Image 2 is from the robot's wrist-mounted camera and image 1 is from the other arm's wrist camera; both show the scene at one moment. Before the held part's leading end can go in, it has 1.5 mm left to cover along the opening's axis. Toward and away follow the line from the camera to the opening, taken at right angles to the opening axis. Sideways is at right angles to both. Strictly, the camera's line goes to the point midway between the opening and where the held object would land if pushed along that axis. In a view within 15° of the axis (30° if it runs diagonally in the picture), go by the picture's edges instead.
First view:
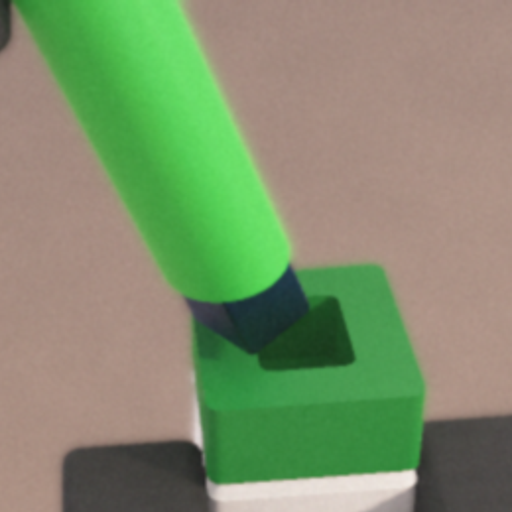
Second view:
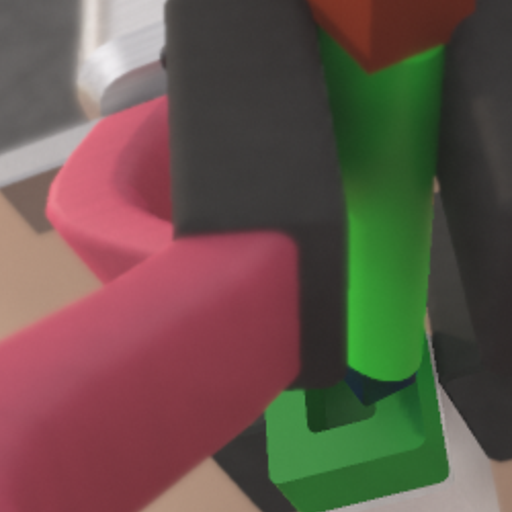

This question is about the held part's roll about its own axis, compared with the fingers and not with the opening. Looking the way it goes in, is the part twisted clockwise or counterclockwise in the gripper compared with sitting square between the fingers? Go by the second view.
It's twisted counterclockwise in the gripper.
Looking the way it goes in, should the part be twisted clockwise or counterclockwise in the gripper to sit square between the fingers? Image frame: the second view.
It should be twisted clockwise in the gripper.
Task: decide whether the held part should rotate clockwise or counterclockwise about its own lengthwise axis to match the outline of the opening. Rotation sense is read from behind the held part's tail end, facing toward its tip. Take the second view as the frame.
Clockwise
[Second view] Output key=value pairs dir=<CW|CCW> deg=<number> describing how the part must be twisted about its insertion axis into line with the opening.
dir=CW deg=27
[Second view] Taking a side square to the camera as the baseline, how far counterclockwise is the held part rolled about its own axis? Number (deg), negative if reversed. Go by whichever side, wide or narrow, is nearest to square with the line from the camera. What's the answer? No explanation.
34
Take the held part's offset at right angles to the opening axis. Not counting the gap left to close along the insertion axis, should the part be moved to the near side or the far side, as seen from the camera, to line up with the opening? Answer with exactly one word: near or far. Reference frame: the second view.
far
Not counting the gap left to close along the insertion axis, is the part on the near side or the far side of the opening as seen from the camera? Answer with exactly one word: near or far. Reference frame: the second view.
near
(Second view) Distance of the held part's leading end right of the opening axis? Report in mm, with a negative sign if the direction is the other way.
2.9
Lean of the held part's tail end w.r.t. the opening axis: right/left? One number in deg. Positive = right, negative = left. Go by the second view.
21
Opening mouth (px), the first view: [300, 331]
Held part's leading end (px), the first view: [252, 315]
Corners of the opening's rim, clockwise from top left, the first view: [246, 301], [337, 293], [358, 365], [260, 372]
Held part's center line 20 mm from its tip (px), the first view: [119, 52]
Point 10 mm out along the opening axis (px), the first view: [304, 194]
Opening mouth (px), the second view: [337, 381]
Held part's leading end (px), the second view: [366, 364]
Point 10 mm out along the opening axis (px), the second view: [292, 320]
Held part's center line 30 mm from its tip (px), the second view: [373, 106]
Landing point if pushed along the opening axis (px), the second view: [372, 373]
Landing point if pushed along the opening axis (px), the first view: [252, 334]
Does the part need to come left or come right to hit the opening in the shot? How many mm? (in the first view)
Right, 3.2 mm
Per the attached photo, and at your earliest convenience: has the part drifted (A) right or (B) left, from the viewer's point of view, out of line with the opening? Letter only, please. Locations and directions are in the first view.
B
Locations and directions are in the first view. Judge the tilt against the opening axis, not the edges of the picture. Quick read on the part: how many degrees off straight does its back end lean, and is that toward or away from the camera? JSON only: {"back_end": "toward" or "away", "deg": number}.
{"back_end": "toward", "deg": 5}
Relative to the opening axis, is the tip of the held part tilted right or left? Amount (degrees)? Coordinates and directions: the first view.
Right, 22°
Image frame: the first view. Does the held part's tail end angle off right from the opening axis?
No
